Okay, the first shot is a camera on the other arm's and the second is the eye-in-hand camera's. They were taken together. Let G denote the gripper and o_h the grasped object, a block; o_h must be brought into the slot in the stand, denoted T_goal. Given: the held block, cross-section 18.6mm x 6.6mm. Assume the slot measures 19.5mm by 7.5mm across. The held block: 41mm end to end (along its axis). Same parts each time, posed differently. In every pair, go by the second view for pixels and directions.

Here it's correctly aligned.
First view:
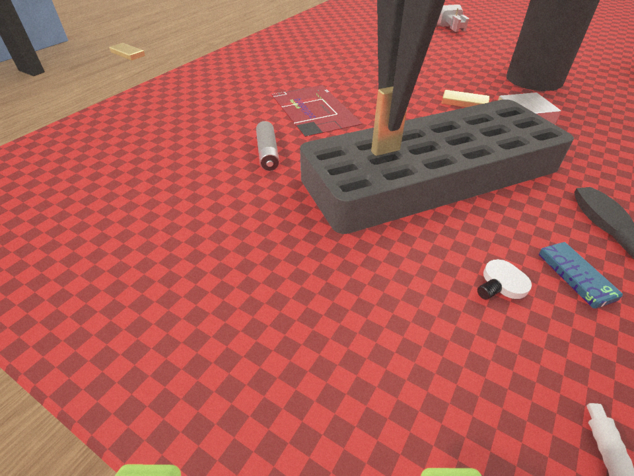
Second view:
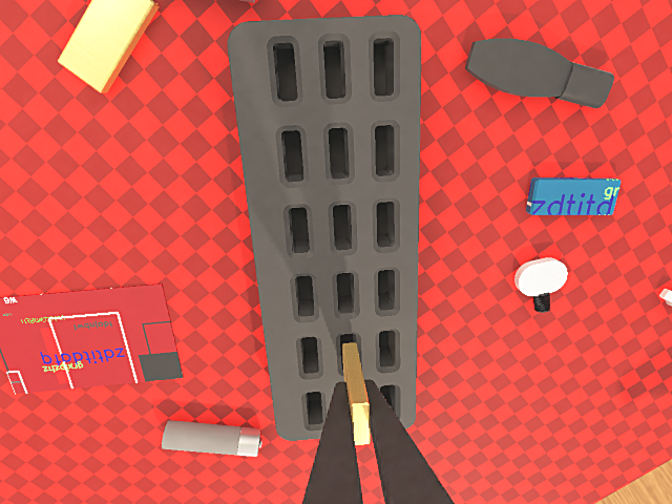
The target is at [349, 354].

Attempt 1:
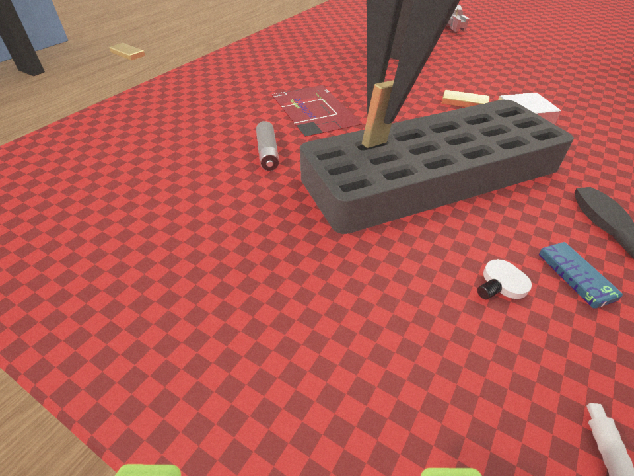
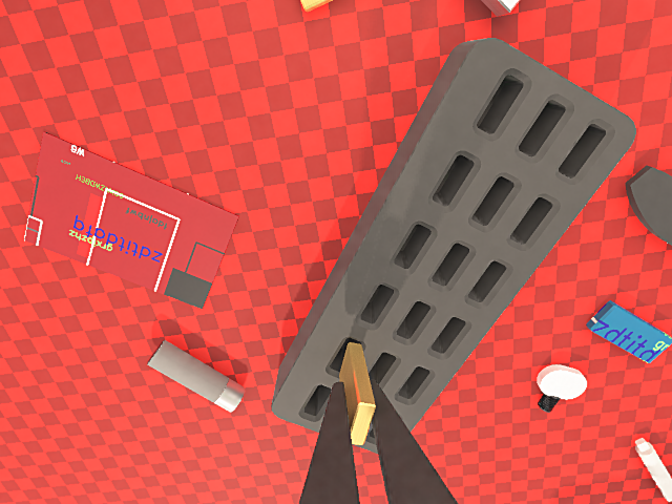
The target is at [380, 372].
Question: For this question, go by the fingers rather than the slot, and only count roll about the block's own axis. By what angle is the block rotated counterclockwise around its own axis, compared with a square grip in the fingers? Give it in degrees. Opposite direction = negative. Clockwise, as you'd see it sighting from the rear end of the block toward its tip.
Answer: -16
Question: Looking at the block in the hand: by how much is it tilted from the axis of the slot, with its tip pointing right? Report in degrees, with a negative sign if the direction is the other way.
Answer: -5
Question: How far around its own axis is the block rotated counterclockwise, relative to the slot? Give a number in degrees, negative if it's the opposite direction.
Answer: 13
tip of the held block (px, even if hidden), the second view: [350, 360]
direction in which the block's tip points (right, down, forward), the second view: [-0.07, -0.34, 0.94]
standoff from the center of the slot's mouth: 1 mm

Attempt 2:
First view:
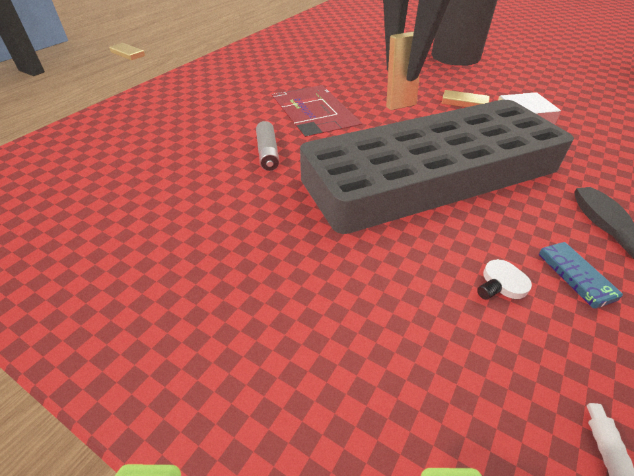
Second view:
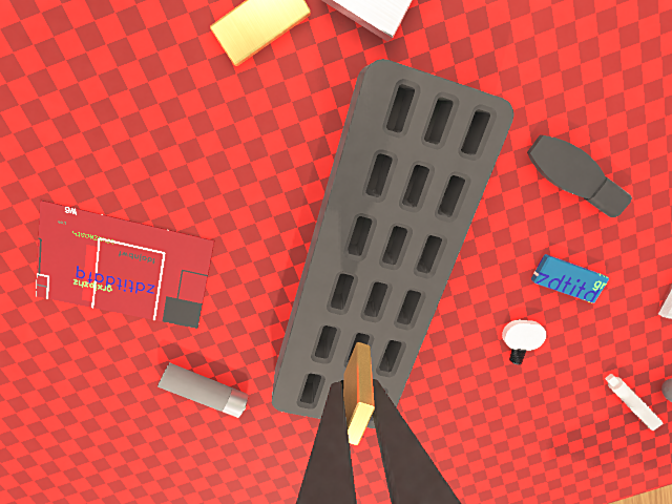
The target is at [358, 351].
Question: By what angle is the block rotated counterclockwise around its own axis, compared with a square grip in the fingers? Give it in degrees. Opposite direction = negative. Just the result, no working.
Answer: -22
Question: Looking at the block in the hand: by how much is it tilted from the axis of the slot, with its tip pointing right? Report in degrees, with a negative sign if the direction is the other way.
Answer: 6
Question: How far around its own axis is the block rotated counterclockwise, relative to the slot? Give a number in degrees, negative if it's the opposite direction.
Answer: -2
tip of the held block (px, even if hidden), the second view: [356, 360]
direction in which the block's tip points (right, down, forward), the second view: [0.03, -0.34, 0.94]
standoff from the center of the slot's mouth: 29 mm
